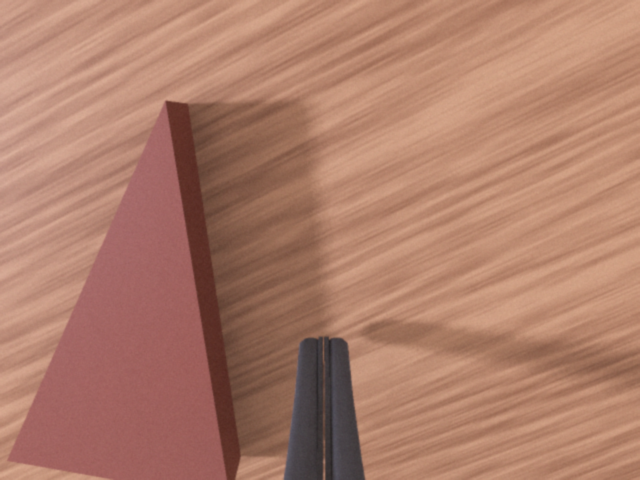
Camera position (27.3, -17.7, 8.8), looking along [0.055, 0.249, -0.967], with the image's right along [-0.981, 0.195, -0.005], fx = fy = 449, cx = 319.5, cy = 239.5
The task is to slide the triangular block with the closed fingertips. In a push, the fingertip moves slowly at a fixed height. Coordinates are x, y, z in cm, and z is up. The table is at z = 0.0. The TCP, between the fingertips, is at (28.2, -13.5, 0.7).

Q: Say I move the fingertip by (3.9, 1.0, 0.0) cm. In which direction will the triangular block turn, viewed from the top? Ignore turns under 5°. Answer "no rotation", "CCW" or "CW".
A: CW
